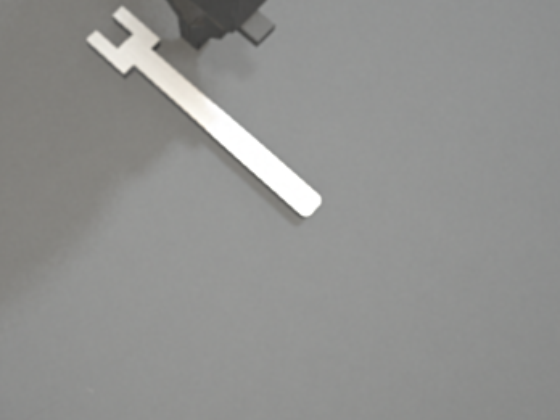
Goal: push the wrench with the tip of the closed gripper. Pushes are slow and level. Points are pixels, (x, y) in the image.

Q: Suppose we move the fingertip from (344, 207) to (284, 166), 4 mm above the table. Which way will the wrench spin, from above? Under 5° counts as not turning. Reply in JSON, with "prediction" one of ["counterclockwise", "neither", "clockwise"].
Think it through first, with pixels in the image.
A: In the image, it goes mostly left.
The center of mass is at (195, 106).
The push's line passes through the center of mass.
Pushing left, through the center of mass, slides it with almost no turn.
Answer: {"prediction": "neither"}
